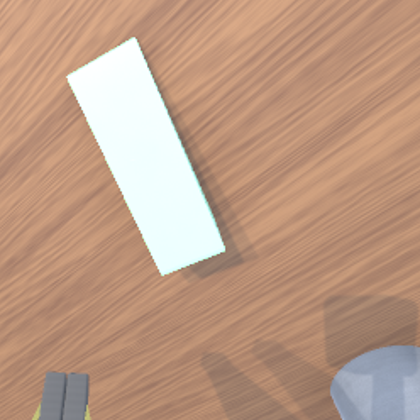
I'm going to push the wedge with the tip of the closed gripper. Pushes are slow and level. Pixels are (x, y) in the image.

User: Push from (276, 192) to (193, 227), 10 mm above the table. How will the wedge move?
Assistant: It slides, and turns clockwise by about 20° (seen from above).
